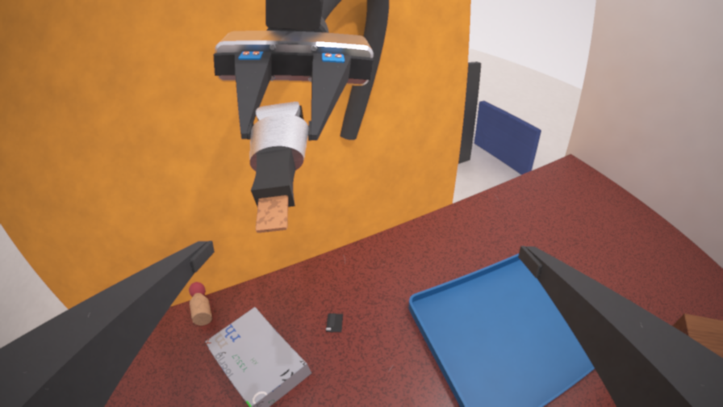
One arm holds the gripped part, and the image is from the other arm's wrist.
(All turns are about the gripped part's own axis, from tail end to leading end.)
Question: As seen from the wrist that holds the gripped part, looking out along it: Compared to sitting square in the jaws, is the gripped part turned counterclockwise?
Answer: No
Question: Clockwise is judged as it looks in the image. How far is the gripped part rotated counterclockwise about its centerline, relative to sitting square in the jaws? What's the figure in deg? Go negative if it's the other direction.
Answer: +10
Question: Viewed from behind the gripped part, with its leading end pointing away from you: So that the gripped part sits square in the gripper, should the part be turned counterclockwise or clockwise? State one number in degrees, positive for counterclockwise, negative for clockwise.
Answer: +10
